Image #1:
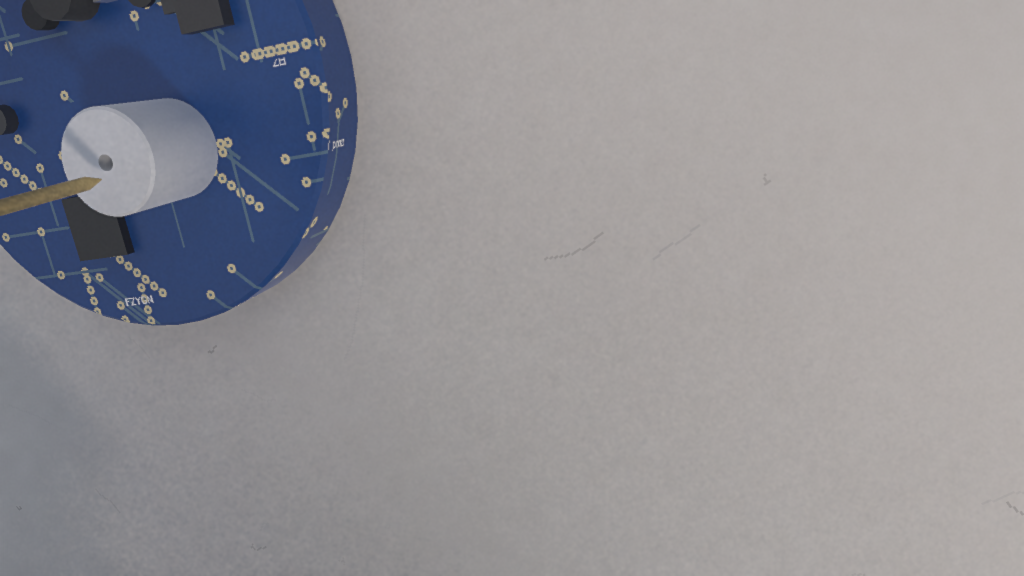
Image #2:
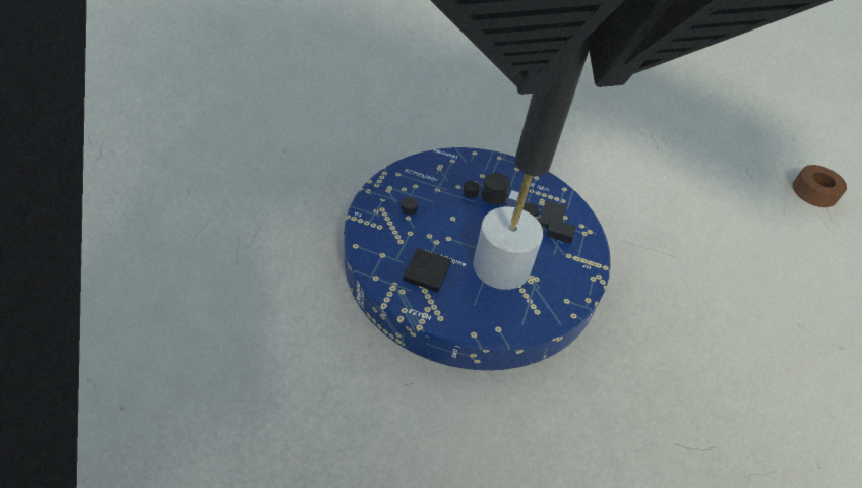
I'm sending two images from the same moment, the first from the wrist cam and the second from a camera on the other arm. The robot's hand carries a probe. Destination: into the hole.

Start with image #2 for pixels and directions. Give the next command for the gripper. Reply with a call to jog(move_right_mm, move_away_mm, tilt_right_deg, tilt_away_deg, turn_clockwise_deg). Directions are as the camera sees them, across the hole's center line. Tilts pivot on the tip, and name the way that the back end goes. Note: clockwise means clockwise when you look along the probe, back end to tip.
jog(0.0, 2.1, 0, 2, 0)
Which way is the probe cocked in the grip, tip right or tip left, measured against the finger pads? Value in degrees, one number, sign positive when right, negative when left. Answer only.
-6
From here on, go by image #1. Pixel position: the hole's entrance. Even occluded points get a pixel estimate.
[105, 162]
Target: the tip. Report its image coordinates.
[100, 179]
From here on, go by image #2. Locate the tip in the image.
[512, 228]
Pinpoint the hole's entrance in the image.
[512, 228]
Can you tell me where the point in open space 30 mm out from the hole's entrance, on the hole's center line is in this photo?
[539, 133]
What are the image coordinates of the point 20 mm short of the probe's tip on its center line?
[530, 169]
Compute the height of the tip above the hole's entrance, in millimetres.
1.9
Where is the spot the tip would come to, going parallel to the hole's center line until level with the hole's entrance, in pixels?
[511, 233]
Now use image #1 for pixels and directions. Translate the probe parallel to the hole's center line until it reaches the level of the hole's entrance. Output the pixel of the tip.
[110, 177]
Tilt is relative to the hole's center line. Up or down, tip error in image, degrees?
Up 2°
